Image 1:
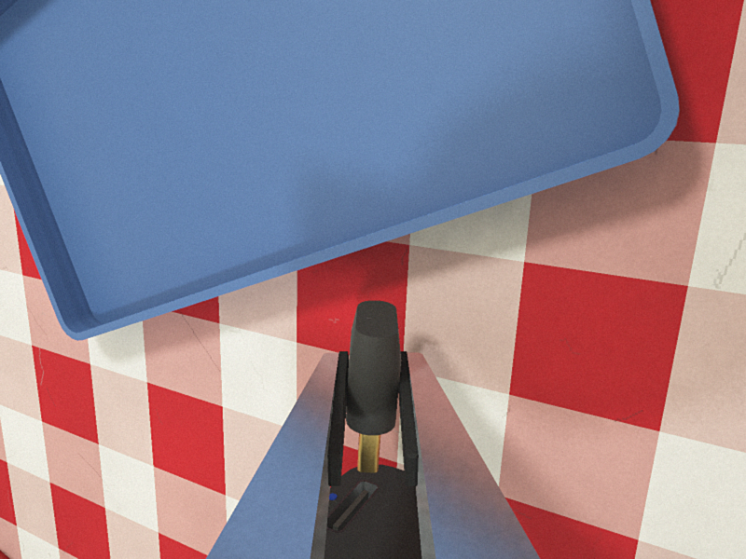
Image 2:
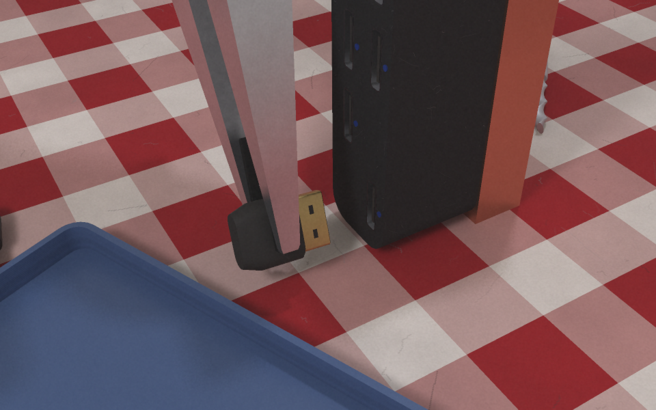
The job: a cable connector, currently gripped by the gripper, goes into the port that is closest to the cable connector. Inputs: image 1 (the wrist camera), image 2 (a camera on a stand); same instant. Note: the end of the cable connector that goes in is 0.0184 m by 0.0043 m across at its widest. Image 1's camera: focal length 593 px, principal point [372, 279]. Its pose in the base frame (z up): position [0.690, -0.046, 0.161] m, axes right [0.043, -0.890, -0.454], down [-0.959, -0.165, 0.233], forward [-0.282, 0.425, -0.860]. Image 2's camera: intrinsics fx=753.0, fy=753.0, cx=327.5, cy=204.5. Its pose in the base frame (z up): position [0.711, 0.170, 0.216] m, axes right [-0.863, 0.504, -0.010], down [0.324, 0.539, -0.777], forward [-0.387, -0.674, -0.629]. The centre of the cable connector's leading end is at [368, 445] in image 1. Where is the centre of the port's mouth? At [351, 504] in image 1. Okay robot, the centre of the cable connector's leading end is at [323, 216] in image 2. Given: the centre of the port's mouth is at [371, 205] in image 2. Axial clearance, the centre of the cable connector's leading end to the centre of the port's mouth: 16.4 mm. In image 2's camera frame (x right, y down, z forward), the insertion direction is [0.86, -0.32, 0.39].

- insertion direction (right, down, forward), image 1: [-0.04, 0.96, 0.28]
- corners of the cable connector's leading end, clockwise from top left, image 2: [316, 189], [321, 190], [331, 244], [325, 242]
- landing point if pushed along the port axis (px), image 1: [365, 509]
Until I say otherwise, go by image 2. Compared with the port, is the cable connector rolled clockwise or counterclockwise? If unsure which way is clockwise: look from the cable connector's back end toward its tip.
counterclockwise
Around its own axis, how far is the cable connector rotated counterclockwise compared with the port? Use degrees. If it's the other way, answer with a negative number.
27.1
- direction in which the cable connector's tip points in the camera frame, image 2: [0.89, -0.25, 0.39]
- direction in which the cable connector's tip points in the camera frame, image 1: [-0.06, 0.93, 0.35]
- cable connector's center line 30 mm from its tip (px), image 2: [238, 241]
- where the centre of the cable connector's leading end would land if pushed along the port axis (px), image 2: [365, 200]
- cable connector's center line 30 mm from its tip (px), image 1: [376, 322]
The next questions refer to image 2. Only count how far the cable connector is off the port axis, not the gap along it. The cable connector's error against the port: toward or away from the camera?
Away
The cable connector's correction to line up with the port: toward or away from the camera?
Toward
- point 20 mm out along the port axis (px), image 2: [319, 225]
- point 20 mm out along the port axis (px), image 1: [354, 427]
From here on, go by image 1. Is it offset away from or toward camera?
Toward
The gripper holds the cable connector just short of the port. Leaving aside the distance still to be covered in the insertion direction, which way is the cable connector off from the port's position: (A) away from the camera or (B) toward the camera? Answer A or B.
B
